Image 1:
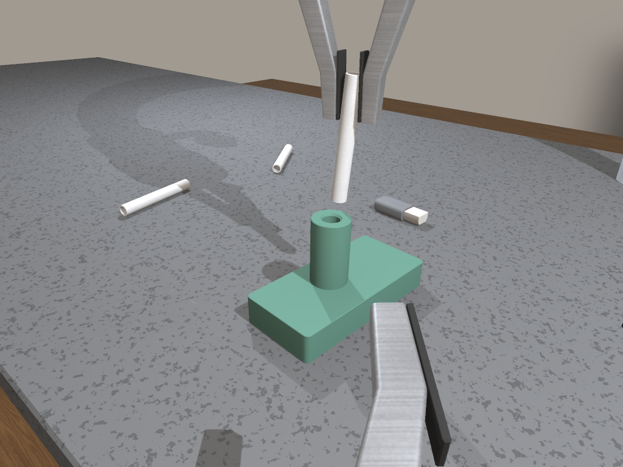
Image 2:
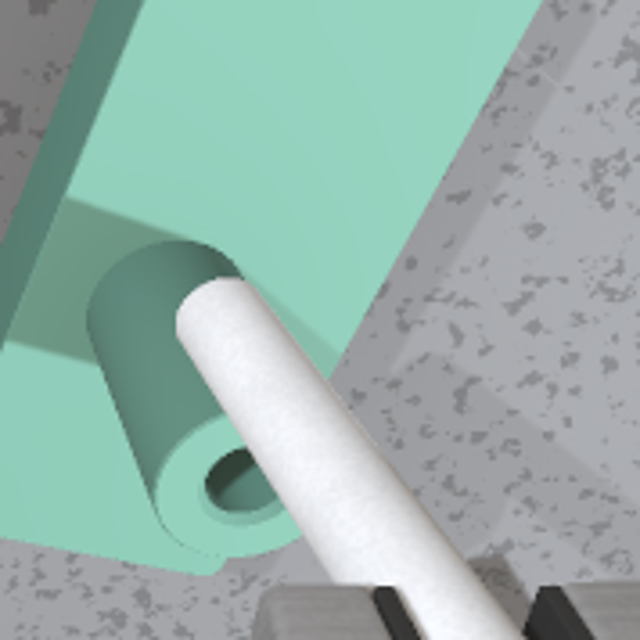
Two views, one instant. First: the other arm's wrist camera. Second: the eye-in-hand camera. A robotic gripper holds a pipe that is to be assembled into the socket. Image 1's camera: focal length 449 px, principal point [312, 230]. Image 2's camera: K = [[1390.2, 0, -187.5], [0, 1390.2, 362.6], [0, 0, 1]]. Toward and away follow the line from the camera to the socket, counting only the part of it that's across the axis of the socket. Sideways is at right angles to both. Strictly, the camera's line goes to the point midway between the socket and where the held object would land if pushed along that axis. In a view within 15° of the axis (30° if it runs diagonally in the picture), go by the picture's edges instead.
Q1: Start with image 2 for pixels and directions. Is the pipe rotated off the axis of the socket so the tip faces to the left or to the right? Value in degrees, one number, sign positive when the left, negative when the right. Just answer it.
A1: 4
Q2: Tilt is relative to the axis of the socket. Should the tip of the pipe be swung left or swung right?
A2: It should be swung right.
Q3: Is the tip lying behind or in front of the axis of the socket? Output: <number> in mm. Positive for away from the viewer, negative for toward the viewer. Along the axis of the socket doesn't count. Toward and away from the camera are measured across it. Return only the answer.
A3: -27.3
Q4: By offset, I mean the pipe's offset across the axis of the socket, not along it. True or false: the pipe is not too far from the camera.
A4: True
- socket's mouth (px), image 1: [331, 218]
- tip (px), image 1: [338, 199]
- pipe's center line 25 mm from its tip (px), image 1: [342, 164]
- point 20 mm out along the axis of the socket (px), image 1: [332, 187]
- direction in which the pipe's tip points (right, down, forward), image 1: [-0.09, 0.87, 0.49]
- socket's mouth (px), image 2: [249, 486]
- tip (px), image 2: [219, 317]
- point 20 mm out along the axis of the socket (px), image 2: [299, 589]
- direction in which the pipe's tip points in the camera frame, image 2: [-0.11, -0.53, 0.84]
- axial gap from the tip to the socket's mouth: 0.6 mm
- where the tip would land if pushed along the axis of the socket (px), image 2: [218, 314]
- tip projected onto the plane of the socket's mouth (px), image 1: [338, 200]
